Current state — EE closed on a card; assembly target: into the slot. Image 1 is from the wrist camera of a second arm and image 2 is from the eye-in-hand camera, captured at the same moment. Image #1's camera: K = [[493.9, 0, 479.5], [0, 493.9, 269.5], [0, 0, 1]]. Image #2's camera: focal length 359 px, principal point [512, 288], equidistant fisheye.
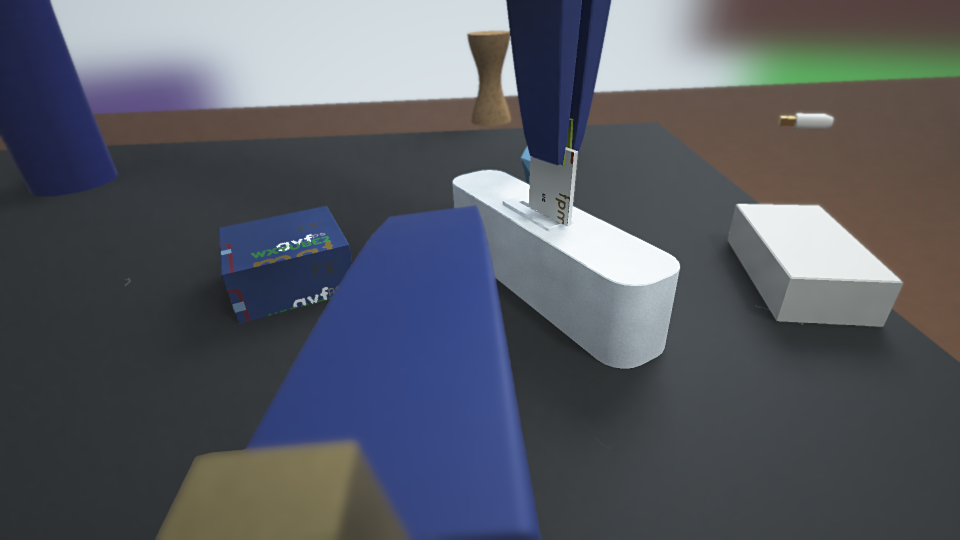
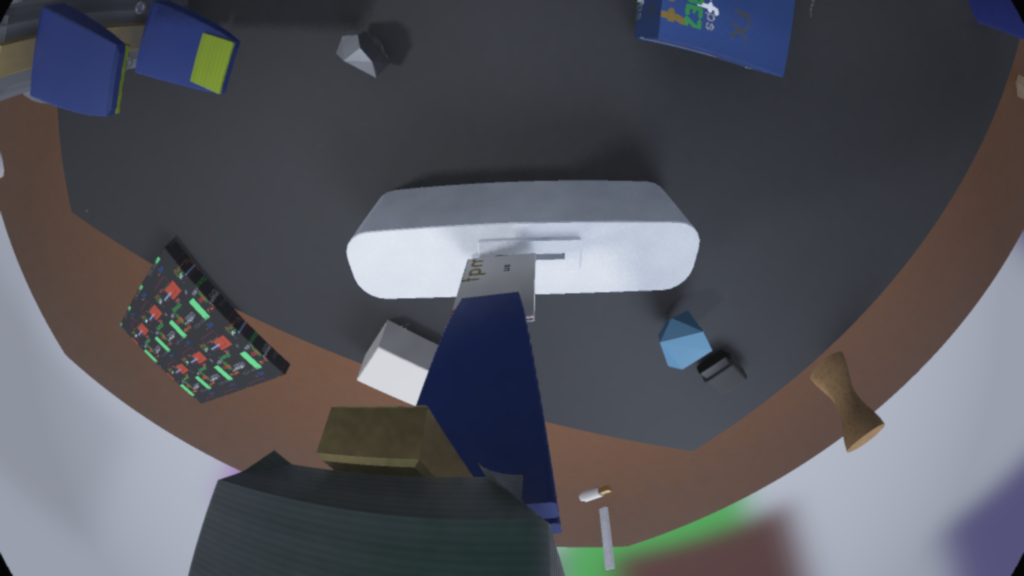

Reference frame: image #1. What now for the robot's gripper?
Swing the card's back end 3.4° away from the camera, pivoting on its leading end. Twist it 6.2° clockwise, as seen from its back end. Shift the card 5.5 mm left and 8.3 mm away from the camera. Then guide it straight in.
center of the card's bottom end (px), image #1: [549, 215]
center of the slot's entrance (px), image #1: [536, 209]
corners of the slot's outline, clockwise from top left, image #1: [518, 201], [523, 200], [556, 218], [551, 220]
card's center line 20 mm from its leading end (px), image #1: [551, 172]
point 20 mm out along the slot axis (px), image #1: [537, 166]
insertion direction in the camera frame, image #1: [0.04, 0.86, 0.51]
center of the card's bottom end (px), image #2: [501, 258]
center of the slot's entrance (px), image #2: [530, 257]
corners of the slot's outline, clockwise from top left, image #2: [494, 255], [565, 253], [564, 259], [495, 261]
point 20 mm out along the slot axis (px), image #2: [532, 293]
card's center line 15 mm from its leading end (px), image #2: [497, 284]
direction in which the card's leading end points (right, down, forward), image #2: [0.07, -0.62, 0.79]
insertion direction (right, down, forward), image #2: [0.01, -0.63, 0.78]
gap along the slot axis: 0.9 mm
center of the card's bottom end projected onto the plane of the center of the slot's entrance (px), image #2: [501, 256]
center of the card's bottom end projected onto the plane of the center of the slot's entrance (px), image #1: [548, 217]

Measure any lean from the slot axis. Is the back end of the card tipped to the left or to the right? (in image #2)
left

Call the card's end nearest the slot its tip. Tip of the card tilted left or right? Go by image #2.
Right

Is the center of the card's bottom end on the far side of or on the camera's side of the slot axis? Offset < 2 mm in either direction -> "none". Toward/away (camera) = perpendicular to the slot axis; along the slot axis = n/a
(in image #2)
none

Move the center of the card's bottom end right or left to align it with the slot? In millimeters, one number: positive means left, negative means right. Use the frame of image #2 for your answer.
-10.0

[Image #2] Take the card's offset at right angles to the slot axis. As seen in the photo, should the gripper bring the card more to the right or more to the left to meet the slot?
It should bring it more to the right.
